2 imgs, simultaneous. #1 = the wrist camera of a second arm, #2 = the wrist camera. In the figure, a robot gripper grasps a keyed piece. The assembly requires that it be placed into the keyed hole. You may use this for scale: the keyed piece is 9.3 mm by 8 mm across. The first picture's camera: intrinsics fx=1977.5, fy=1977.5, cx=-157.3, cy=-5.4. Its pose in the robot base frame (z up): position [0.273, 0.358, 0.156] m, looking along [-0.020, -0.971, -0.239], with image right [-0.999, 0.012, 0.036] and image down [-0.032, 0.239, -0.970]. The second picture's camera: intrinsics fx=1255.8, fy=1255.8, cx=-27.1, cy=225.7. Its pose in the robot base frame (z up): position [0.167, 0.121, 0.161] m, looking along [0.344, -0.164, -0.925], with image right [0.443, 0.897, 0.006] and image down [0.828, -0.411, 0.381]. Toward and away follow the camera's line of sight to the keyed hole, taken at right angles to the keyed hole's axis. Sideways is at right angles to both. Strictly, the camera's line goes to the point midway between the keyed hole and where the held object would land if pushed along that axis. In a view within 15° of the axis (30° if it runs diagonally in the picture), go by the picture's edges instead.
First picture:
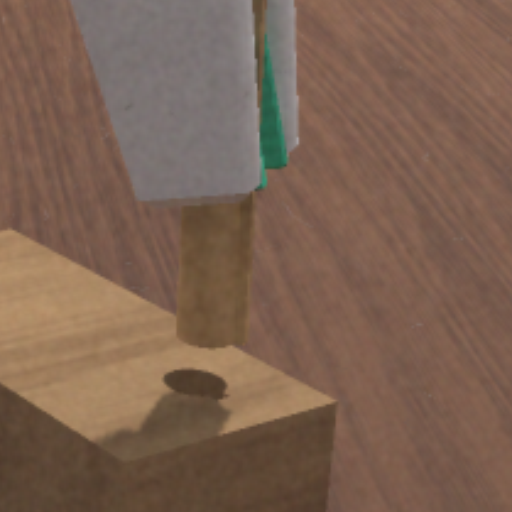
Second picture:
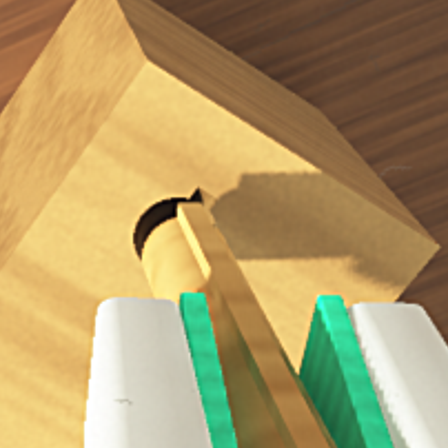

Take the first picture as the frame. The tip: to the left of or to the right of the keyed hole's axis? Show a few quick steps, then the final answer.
Tip at (206, 335), keyed hole at (195, 382)
Gap along the axis ≈ 6.8 mm
Pushed straight in, it lands at (202, 383)
Its miss has a component of 7.8 px right
Scale that way ≈ 7.75 px/mm
Offset = 7.8 / 7.75 = 1.0 mm
=> Right
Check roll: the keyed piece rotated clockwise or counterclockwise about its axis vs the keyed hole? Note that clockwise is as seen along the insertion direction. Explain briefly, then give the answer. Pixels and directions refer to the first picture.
Across its tip, its midline runs from (172, 328) to (241, 342)
Matched to the keyed hole, that would run from (183, 323) to (231, 348)
So it's rolled about 31° counterclockwise
=> Counterclockwise
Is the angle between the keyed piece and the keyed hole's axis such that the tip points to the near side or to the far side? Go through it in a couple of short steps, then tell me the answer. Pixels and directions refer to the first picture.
If it were straight, the keyed piece would be seen about 67° from end-on
It's seen about 66° from end-on
Its back end leans 67 - 66 = 1° to the near side, so its tip points to the far side
=> Far side
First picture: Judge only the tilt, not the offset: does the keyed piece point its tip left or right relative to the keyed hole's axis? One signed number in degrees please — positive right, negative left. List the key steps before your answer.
Tip at (206, 335)
10 mm back along its center line: (210, 264)
If it were straight, that would be at (213, 263)
The difference has a component of 2.7 px left
At about 7.87 px/mm, that's 2.7 / 7.87 = 0.3 mm
Its back end leans asin(0.3 / 10) = 2° that way, so its tip points right
=> 2
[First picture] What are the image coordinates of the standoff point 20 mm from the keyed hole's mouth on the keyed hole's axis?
(207, 239)
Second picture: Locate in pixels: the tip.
(184, 255)
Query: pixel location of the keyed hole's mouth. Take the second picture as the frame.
(175, 236)
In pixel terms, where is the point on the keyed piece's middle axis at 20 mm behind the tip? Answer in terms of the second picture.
(233, 362)
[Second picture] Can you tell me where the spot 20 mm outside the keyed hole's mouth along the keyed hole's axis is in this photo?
(212, 328)
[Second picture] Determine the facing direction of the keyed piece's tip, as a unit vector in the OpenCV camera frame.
[-0.04, -0.40, 0.91]
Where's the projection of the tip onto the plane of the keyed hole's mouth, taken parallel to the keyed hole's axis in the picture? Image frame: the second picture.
(173, 227)
